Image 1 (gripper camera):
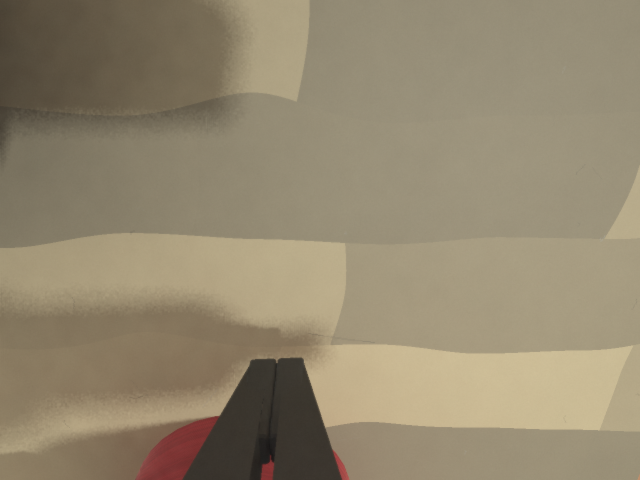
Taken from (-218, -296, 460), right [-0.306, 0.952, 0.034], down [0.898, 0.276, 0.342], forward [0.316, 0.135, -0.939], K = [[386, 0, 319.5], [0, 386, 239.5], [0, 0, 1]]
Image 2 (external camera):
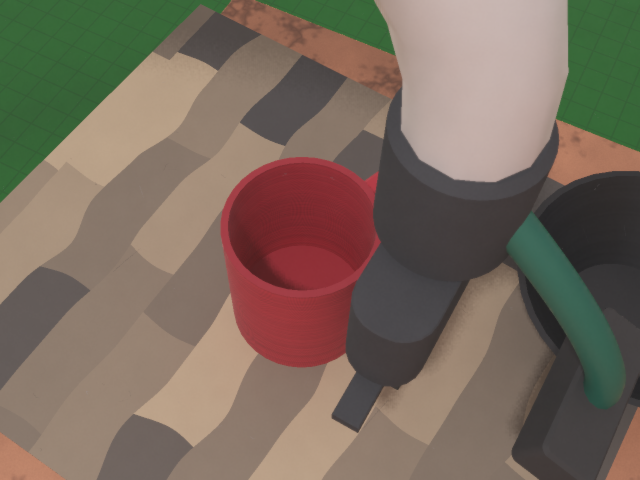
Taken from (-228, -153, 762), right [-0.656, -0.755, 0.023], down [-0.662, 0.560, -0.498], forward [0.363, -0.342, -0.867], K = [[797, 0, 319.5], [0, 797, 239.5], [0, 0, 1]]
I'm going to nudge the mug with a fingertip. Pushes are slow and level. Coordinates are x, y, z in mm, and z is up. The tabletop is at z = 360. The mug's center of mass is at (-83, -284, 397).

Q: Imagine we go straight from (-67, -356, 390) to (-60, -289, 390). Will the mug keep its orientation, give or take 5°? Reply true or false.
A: false
